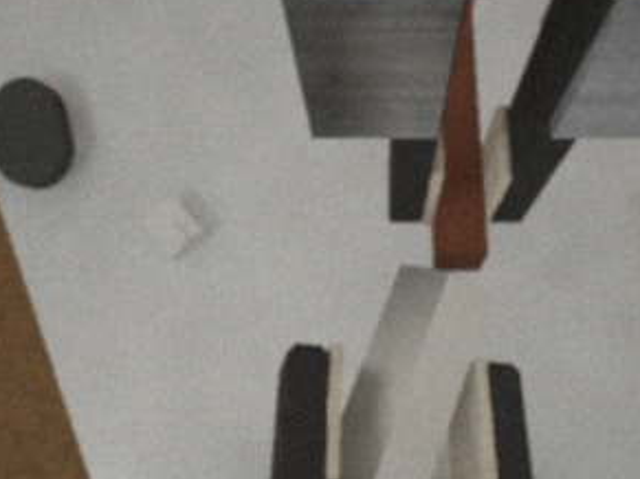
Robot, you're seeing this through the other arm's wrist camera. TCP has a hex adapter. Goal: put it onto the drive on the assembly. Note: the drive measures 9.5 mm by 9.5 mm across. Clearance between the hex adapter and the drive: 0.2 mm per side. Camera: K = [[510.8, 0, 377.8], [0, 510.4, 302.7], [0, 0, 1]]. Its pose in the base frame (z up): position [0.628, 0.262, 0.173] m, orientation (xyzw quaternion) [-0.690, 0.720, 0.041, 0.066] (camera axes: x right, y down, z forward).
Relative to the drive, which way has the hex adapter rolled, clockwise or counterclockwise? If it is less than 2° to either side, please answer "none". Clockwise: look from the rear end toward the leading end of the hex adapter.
none
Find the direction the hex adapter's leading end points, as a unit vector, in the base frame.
[0.89, -0.35, -0.28]
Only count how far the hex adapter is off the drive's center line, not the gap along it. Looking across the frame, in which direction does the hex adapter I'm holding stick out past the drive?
To the left.
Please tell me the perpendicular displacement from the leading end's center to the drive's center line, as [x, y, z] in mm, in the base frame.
[-0.1, -3.3, -0.3]
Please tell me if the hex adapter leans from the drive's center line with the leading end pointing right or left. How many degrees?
right, 20.7°
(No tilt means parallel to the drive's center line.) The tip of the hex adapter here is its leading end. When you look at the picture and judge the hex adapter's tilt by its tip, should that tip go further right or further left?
The tip should go further left.
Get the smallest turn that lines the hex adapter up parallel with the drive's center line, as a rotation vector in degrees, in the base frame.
[5, -2, 20]
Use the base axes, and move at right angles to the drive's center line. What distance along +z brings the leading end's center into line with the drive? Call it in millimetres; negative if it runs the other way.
0
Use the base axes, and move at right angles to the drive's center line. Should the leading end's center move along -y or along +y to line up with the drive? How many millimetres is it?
-y, 3 mm
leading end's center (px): x=442, y=287
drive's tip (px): x=459, y=262
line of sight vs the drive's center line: 69.1°
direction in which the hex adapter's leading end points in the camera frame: [0.36, -0.90, 0.25]
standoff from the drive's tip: 5 mm
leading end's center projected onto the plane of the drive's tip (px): x=441, y=263
